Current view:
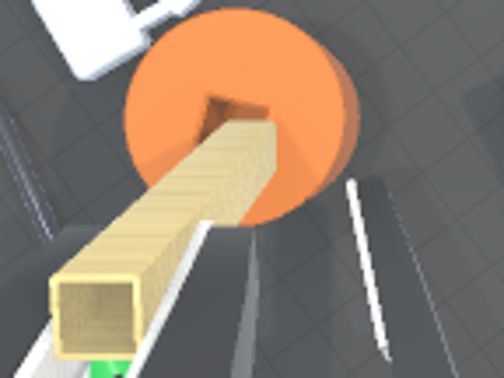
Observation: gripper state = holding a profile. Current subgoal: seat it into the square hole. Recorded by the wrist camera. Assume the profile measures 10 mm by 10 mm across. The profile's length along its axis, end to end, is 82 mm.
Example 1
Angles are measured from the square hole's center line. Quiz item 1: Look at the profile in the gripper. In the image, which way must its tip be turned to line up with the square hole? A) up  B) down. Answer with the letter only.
B
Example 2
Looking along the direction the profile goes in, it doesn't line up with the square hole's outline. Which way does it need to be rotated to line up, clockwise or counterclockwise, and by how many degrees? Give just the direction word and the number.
clockwise 13.5
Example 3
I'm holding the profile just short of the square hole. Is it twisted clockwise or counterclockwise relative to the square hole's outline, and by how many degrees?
Counterclockwise, 13.5 degrees.
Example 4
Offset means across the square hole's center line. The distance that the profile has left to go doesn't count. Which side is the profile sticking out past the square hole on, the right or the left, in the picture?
right
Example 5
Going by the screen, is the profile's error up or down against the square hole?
The error is down on the screen.
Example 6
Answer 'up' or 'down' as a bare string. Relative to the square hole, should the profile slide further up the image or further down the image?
up
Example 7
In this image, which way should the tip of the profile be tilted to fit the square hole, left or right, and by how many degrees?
Left, 1.9 degrees
